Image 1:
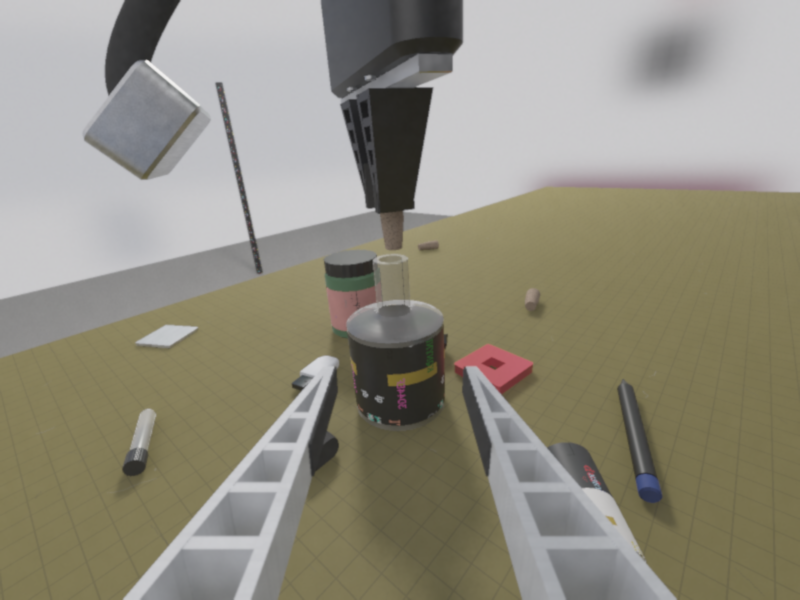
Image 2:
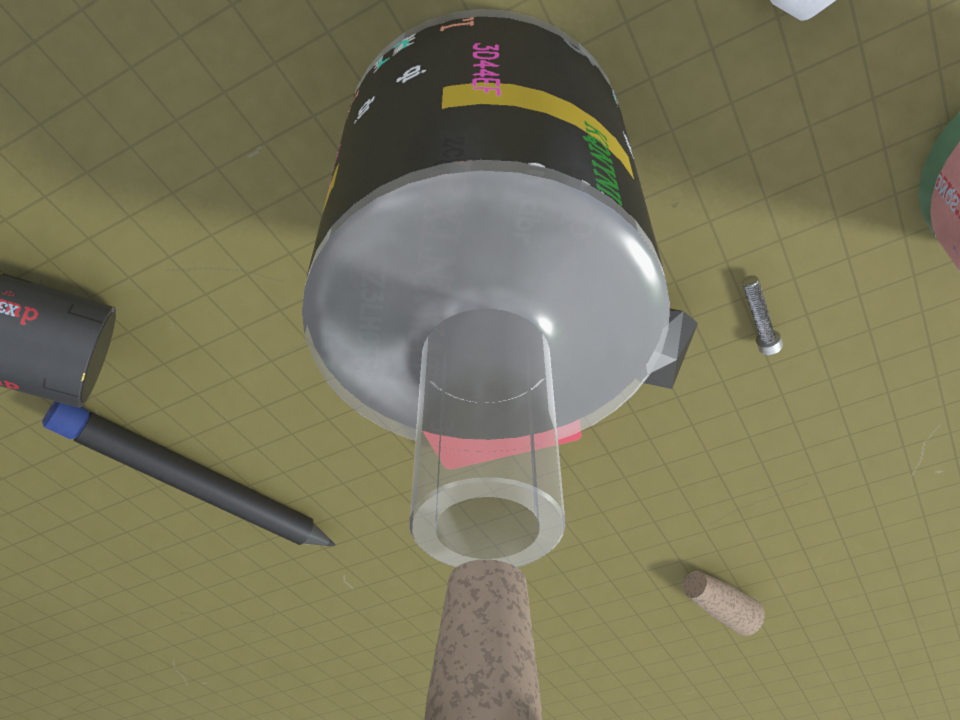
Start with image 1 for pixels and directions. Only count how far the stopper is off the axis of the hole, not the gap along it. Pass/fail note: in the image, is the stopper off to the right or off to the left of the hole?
Off to the right
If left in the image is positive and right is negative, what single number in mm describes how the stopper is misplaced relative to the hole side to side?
-2 mm
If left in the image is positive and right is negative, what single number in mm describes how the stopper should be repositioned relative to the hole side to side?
+2 mm
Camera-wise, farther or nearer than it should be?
Farther
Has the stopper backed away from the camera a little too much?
Yes
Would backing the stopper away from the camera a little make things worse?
Yes
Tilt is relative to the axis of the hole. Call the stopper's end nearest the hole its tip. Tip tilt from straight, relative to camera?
2° away from the camera.
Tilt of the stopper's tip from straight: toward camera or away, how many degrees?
Away, 2°
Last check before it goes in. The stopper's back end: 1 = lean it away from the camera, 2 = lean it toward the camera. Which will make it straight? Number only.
1
